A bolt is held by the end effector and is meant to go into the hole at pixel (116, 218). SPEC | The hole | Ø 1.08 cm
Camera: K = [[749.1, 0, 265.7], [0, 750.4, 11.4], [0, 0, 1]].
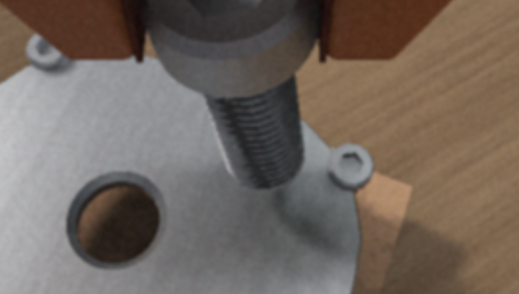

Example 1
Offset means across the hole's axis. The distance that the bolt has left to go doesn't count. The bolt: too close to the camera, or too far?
Too far

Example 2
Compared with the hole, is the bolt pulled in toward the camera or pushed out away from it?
Pushed out

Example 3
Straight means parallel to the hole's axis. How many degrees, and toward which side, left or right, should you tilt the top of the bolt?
7 degrees, right

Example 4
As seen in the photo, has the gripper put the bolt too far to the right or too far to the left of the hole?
It has put it too far to the right.

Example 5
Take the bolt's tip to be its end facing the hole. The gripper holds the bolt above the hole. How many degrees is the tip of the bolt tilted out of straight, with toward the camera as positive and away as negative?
+2°

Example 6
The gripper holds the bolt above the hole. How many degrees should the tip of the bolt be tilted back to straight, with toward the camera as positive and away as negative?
-2°
